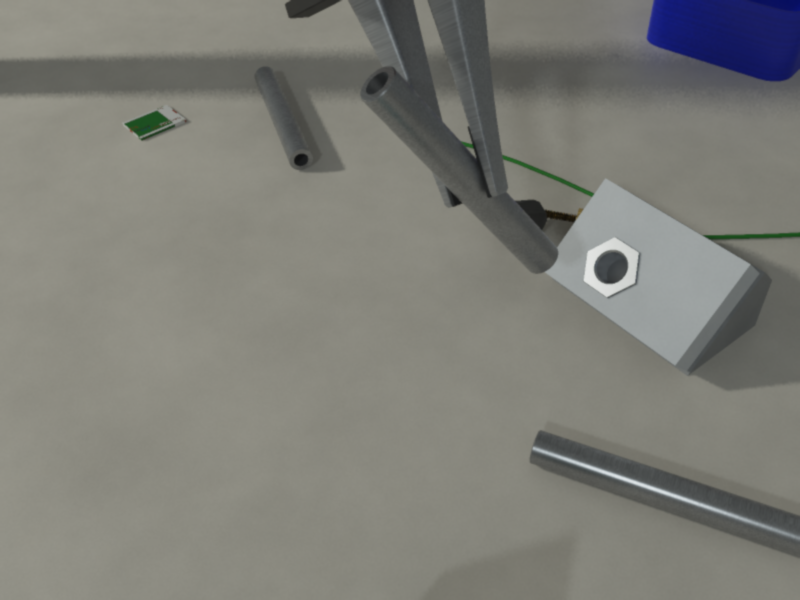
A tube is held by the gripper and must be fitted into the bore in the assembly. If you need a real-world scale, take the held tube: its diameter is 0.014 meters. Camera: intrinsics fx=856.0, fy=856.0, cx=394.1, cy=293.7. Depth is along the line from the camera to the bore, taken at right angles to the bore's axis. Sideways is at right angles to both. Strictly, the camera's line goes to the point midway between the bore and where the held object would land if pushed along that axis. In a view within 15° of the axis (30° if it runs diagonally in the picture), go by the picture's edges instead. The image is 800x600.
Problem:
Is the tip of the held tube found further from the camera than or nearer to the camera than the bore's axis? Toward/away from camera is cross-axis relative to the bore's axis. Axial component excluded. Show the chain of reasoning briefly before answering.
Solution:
Leading end at [542, 258], bore at [610, 266]
Gap along the axis ≈ 72.8 mm
Pushed straight in, it lands at [611, 297]
Its miss has a component of 17.4 px nearer to the camera
Scale that way ≈ 2.03 px/mm
Offset = 17.4 / 2.03 = 8.6 mm
=> Nearer

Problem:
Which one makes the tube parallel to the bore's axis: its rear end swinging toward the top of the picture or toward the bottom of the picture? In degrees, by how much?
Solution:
Down, 11°

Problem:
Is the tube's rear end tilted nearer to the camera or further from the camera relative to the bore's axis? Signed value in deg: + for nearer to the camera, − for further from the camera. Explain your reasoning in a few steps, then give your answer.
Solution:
If it were straight, the tube would be seen about 30° from end-on
It's seen about 45° from end-on
Its rear end leans 45 - 30 = 15° further from the camera, so its leading end points nearer to the camera
=> -15
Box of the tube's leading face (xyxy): [526, 242, 558, 273]
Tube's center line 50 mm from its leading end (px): [471, 183]
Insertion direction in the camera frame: [0.57, 0.21, 0.79]
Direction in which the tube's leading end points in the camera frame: [0.60, 0.49, 0.63]
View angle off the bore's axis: 26°
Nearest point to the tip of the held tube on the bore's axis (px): [542, 222]
